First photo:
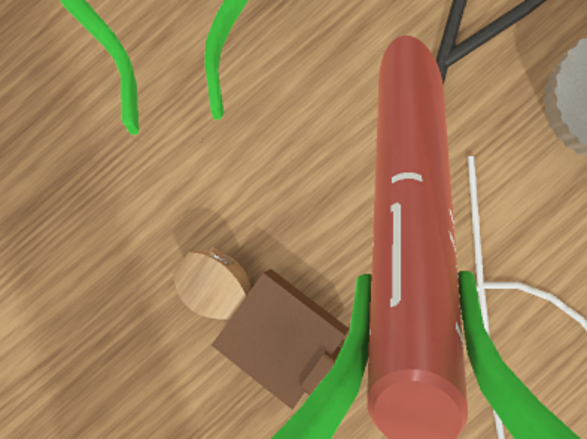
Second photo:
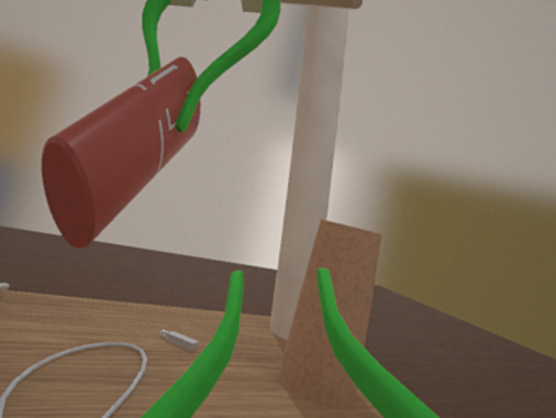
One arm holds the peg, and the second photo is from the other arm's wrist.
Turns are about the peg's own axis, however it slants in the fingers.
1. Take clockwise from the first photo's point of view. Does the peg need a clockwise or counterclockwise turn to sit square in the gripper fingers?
Clockwise
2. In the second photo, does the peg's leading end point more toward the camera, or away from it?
Toward
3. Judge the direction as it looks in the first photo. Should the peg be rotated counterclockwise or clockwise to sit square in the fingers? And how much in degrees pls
Clockwise, 4°
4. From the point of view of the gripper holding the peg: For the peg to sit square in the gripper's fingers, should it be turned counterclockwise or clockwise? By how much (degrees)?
Clockwise, 4°
